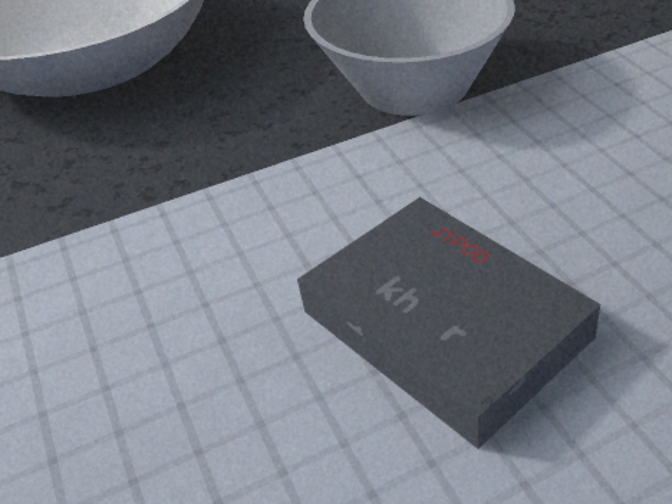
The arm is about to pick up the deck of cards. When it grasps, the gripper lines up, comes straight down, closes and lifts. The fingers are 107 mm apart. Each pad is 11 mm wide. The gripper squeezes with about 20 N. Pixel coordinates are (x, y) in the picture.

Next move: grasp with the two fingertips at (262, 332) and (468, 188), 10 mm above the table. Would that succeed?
Yes.
